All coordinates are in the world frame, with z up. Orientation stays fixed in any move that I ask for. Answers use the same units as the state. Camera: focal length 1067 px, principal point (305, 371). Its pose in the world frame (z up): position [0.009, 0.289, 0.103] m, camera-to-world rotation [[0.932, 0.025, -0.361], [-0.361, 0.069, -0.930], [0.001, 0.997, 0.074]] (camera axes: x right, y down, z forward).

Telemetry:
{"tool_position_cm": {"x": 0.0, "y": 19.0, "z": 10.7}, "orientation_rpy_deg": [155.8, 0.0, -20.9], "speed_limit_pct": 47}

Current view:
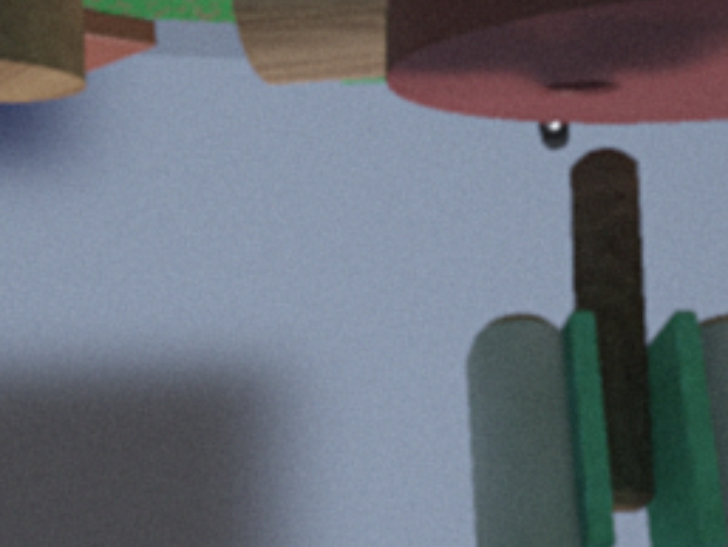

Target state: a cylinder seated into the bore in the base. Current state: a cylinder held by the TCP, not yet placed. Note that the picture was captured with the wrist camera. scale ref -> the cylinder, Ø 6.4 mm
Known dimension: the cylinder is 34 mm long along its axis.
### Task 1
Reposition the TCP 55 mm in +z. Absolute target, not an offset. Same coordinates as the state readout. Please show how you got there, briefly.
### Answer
Now at {"x": 0.0, "y": 19.0, "z": 10.7}
Move by {"x": 0.0, "y": 0.0, "z": 5.5}
x: 0.0 + 0.0 = 0.0
y: 19.0 + 0.0 = 19.0
z: 10.7 + 5.5 = 16.2
So: {"x": 0.0, "y": 19.0, "z": 16.2}
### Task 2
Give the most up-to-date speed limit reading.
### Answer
47%
